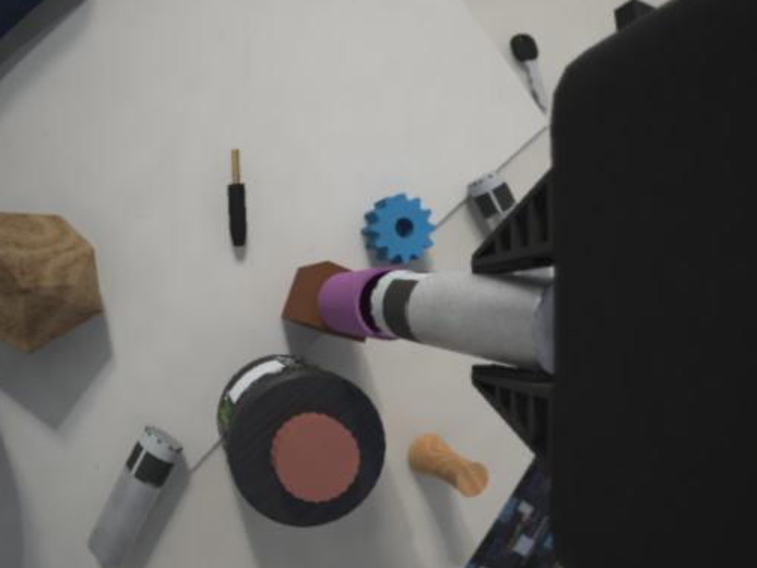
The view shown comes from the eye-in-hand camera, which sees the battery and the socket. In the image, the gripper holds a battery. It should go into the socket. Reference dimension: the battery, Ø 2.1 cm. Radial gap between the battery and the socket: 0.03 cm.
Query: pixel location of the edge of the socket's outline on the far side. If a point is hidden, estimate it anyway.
[419, 304]
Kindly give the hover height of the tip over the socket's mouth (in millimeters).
9
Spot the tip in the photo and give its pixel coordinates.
[399, 304]
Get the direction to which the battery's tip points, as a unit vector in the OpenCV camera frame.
[-0.59, -0.09, 0.80]
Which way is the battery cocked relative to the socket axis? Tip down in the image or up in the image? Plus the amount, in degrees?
3° up
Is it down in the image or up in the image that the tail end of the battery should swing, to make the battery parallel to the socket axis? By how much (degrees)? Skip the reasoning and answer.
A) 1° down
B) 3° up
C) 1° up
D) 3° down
B
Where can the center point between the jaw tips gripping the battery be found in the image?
[483, 319]
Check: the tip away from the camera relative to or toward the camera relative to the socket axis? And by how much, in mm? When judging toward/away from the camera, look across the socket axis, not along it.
0 mm
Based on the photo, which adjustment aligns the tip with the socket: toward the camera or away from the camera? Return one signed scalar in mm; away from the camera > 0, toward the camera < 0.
0
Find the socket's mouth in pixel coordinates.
[390, 303]
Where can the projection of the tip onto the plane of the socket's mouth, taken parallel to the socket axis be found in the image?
[389, 303]
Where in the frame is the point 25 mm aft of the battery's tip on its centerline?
[445, 310]
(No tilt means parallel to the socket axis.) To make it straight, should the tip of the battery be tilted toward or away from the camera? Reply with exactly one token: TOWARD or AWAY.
AWAY
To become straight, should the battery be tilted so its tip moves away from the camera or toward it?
It should be tilted so its tip moves away from the camera.
